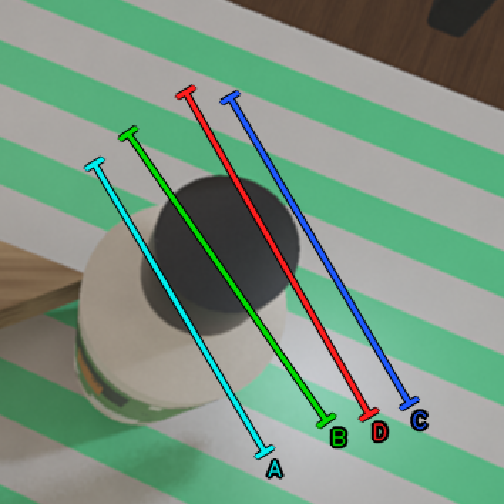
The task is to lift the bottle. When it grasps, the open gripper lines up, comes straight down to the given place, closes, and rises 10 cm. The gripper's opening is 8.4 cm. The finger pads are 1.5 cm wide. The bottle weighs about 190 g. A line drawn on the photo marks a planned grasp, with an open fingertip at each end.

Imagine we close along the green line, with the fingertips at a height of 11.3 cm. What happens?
It's held firmly, and lifts cleanly.
